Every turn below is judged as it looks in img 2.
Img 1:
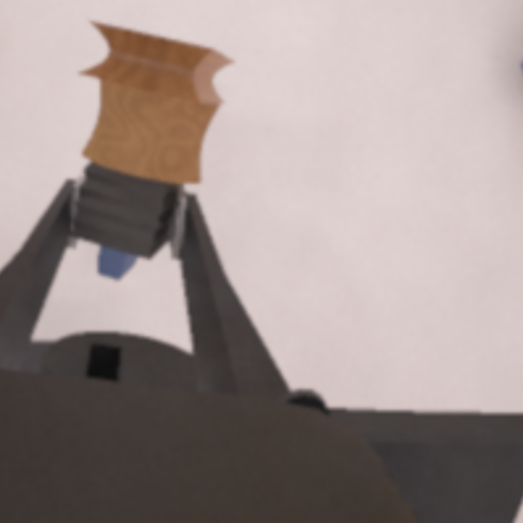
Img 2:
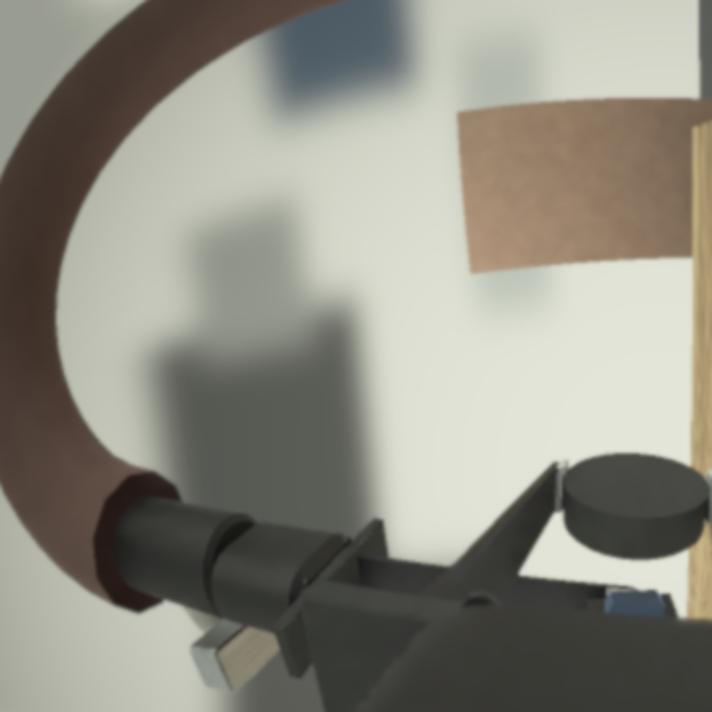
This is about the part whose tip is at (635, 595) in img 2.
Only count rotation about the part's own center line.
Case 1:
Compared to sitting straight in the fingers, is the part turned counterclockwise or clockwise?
Counterclockwise
